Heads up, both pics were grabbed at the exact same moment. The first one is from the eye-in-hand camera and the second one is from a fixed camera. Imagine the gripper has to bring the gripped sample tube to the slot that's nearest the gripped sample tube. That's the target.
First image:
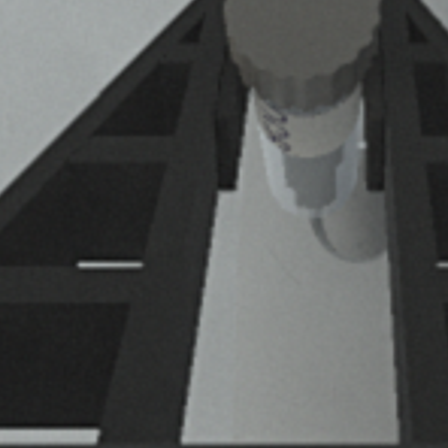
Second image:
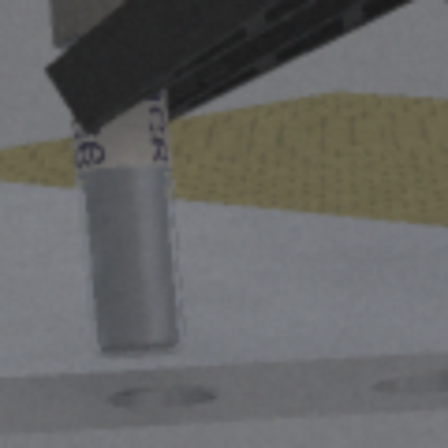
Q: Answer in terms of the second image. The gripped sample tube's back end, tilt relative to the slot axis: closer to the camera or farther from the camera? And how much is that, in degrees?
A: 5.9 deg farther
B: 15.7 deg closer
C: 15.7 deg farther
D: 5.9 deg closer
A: C
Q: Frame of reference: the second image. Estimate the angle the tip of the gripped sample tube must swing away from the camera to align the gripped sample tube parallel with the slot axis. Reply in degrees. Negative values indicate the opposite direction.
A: 15.7
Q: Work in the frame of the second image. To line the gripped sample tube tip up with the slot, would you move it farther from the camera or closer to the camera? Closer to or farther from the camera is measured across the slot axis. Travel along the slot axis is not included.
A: farther
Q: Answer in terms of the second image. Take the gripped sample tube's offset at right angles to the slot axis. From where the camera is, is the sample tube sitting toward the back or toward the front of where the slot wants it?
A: front
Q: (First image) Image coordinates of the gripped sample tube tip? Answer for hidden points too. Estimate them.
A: (312, 170)
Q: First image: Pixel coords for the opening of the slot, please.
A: (360, 200)
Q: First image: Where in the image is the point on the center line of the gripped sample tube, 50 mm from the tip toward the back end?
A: (303, 23)
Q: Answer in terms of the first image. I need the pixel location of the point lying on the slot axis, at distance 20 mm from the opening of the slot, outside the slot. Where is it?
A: (326, 162)
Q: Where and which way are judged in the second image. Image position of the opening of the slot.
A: (164, 396)
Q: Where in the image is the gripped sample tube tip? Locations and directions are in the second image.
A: (139, 354)
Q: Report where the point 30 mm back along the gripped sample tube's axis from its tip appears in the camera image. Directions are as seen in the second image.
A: (122, 153)
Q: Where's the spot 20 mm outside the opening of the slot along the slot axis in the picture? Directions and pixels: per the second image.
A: (154, 265)
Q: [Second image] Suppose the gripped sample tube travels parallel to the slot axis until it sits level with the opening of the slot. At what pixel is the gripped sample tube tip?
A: (143, 405)
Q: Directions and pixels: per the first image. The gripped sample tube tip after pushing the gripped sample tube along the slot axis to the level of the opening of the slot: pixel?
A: (326, 184)
